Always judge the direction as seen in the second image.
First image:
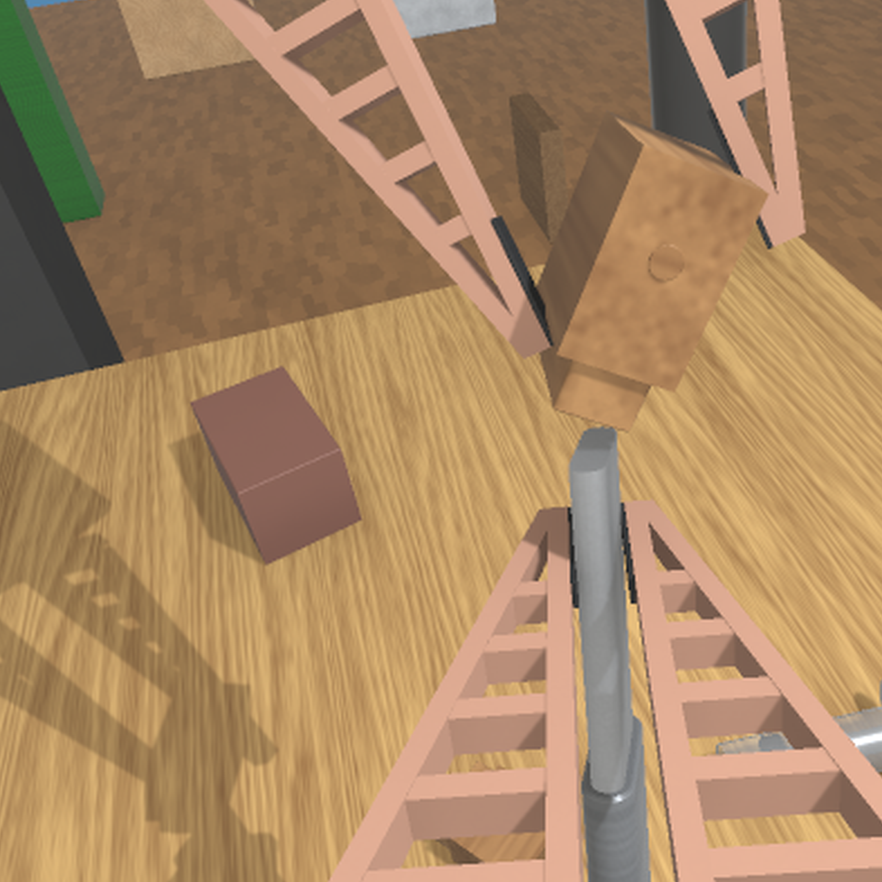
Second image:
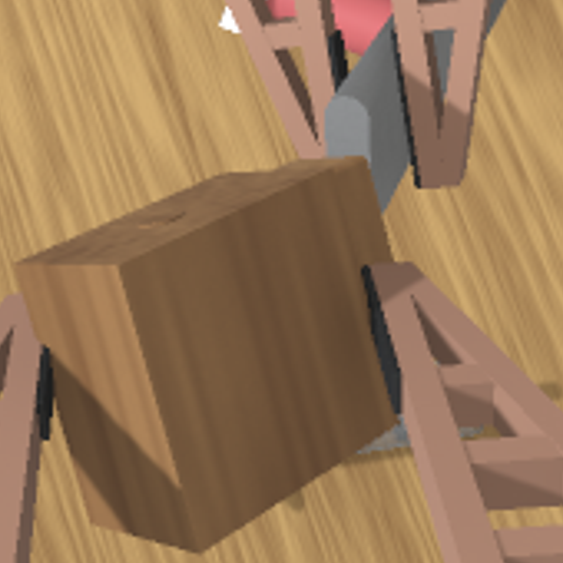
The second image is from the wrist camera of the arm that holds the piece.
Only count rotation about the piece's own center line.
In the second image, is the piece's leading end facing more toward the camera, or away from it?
Away
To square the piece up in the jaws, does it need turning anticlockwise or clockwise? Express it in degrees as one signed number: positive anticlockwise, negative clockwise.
-15.8
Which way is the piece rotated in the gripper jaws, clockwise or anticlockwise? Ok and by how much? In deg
Anticlockwise, 15.8°
